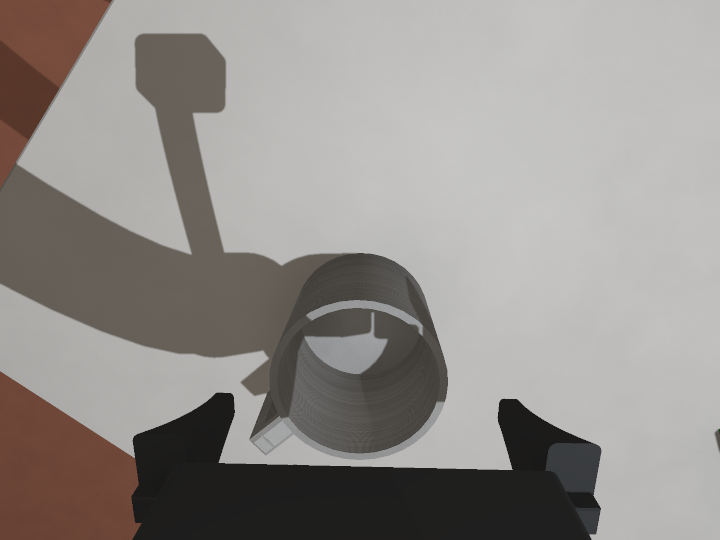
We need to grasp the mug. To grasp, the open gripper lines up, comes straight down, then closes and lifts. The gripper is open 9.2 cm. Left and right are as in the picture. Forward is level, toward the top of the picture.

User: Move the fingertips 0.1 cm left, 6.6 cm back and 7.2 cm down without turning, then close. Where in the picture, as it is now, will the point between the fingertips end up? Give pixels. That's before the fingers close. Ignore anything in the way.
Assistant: [365, 442]

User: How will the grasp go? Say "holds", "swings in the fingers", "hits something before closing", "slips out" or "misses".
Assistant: hits something before closing
